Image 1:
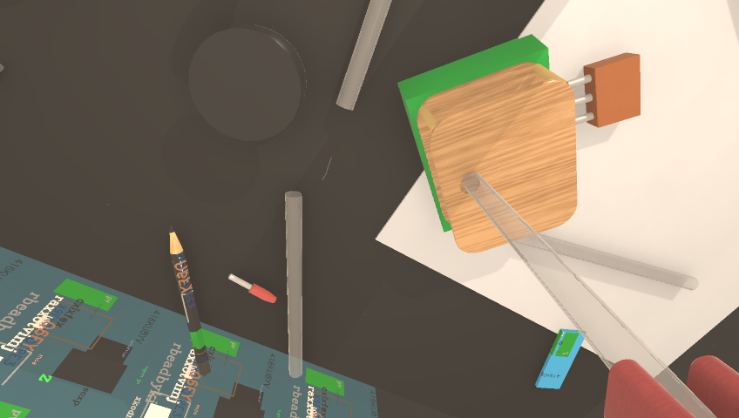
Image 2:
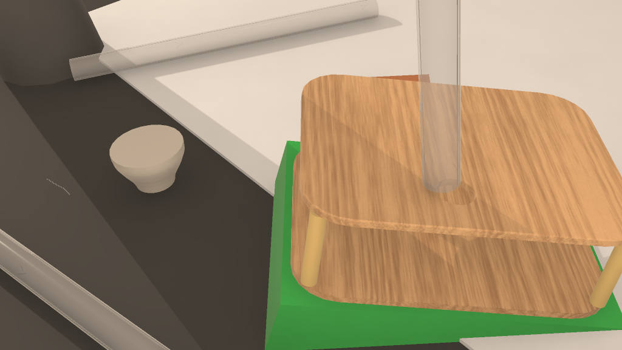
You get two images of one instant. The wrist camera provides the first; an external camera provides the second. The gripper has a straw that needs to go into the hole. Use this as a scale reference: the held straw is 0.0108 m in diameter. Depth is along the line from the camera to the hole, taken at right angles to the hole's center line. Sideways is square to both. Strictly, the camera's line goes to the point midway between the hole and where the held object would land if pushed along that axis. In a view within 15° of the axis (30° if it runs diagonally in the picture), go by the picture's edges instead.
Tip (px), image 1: (471, 180)
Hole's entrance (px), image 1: (469, 184)
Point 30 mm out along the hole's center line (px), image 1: (488, 215)
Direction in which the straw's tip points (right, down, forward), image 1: [-0.06, -0.39, 0.92]
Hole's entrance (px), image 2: (455, 191)
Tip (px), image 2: (441, 181)
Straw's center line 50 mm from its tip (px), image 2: (438, 23)
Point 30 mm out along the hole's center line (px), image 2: (480, 104)
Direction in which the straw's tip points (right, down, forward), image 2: [0.12, 0.79, 0.60]
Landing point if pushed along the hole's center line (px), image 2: (439, 188)
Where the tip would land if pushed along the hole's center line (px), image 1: (470, 178)

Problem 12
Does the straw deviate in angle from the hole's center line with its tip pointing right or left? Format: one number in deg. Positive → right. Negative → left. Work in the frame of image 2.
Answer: +12

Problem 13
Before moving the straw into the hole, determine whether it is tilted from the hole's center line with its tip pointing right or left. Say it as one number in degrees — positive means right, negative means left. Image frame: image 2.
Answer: +12

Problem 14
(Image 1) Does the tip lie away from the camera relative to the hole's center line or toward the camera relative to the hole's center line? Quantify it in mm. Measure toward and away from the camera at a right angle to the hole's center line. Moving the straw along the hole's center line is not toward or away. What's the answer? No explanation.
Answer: Toward, 4.2 mm

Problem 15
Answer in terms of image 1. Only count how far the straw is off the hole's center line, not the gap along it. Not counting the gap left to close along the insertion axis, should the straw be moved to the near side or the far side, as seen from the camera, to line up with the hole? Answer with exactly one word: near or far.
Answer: far
